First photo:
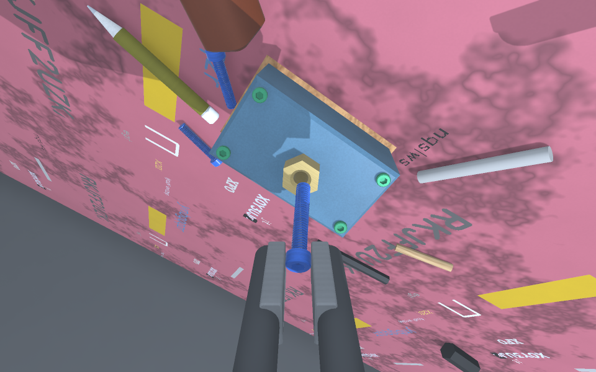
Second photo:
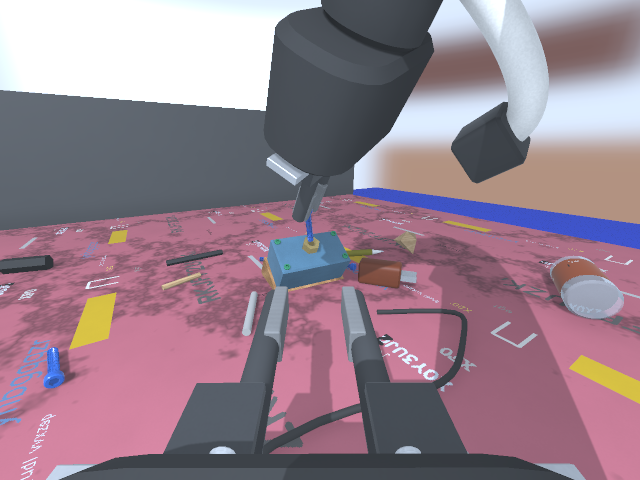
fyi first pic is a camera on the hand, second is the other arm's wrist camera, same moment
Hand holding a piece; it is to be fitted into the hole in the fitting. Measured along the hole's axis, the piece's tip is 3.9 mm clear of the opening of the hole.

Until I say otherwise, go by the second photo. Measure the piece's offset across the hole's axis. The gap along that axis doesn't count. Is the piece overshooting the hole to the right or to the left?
left
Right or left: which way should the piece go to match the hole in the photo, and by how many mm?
Right, 2 mm
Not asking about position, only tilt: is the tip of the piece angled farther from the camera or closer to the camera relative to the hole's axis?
Closer
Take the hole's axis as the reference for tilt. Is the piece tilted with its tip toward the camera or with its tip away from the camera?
It's tilted 6.8° with its tip toward the camera.
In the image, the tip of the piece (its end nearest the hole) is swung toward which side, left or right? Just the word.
right
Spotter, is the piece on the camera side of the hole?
Yes
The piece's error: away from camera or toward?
Toward the camera.
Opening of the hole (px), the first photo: (300, 179)
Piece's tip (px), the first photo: (303, 186)
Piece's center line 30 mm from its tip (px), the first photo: (299, 247)
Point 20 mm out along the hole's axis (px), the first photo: (297, 201)
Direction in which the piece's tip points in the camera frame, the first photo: [0.06, -0.74, 0.67]
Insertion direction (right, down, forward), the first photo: [0.08, -0.44, 0.89]
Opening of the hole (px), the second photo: (311, 242)
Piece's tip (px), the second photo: (310, 240)
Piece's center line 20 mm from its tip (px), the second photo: (308, 223)
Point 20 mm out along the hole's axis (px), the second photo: (316, 229)
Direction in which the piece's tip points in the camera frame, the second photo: [0.08, 0.77, 0.63]
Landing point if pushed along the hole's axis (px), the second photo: (309, 242)
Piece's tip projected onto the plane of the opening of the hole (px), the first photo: (304, 182)
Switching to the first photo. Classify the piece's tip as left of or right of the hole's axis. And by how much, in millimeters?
Right, 2 mm
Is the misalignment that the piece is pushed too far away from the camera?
Yes
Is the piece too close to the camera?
No.
